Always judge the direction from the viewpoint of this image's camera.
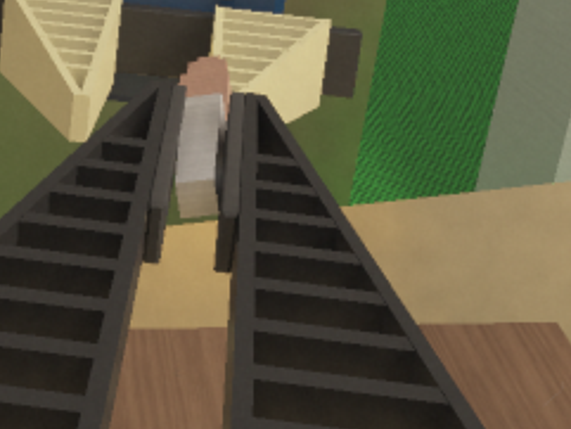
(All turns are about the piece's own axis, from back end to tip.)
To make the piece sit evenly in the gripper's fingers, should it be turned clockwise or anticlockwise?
Clockwise
